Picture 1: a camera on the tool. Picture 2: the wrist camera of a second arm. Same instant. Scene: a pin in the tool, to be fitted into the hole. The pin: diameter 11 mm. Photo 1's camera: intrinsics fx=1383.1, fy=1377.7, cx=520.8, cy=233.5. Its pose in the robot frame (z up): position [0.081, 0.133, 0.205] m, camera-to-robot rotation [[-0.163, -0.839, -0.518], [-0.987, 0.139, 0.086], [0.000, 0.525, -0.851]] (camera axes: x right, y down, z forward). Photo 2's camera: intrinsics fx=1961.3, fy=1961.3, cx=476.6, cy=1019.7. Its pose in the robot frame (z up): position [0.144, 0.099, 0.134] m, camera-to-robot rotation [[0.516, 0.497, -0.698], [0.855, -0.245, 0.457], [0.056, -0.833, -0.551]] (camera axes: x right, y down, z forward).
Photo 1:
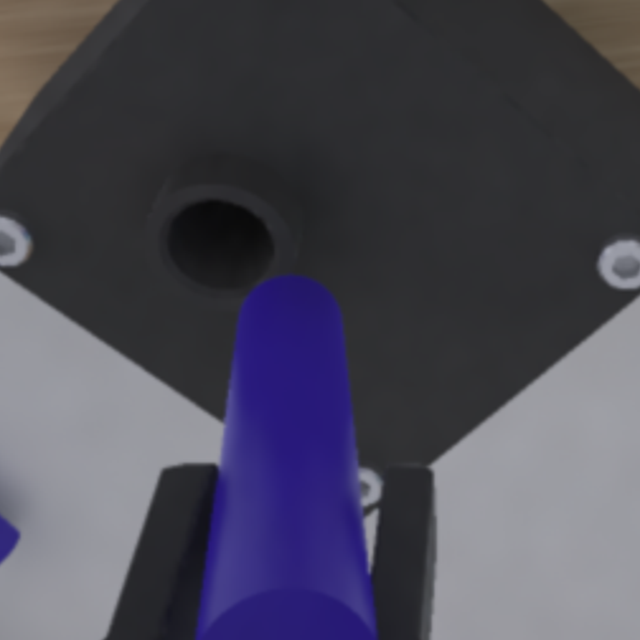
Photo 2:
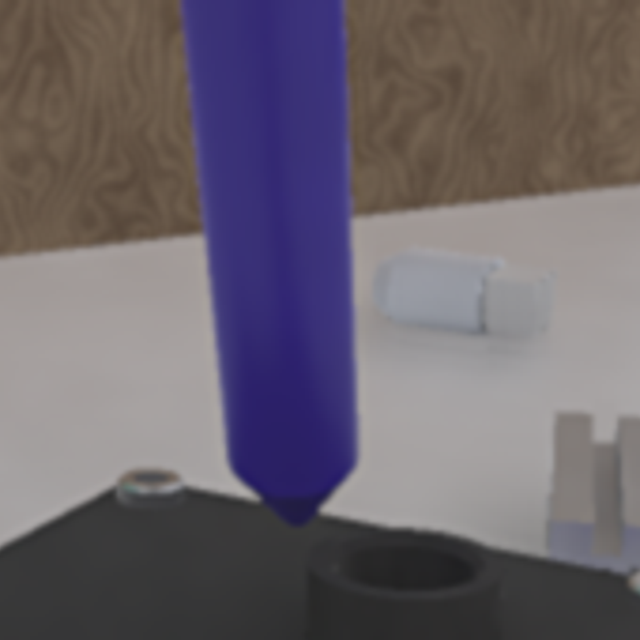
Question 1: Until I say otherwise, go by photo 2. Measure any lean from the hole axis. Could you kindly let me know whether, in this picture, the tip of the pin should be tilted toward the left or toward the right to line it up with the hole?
The tip should be tilted toward the left.
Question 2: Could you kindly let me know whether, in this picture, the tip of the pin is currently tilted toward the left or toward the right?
The tip is tilted toward the right.
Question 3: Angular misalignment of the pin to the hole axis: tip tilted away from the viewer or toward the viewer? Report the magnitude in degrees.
away, 19.9°
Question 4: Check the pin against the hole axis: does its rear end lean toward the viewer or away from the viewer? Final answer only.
toward
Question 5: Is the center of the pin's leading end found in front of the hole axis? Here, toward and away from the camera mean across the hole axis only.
no
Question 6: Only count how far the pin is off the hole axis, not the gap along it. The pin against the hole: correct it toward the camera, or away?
toward the camera
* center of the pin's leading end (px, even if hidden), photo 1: x=290, y=306
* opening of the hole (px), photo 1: x=219, y=249
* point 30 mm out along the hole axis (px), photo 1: x=159, y=421
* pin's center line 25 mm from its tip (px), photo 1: x=289, y=381
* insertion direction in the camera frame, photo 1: [0.00, -0.53, 0.85]
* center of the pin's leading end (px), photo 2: x=297, y=518
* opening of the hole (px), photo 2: x=406, y=561
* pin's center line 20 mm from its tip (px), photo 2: x=283, y=310
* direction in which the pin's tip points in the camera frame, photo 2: [-0.02, 0.59, 0.80]
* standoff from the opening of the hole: 2 mm
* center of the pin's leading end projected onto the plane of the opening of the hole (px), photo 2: x=297, y=543
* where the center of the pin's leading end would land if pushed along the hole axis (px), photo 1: x=293, y=295
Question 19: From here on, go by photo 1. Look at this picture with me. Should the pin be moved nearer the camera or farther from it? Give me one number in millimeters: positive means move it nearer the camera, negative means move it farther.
+3 mm
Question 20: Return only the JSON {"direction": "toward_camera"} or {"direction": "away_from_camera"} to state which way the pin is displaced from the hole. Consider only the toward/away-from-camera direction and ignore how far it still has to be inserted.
{"direction": "away_from_camera"}
